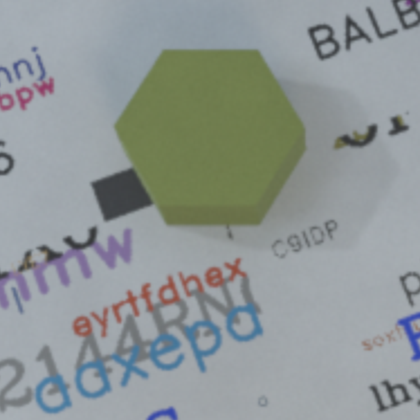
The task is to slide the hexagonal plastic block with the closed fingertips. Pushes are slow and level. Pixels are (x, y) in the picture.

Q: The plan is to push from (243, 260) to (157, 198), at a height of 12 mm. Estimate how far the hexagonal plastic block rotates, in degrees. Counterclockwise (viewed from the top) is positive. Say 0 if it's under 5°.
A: -22
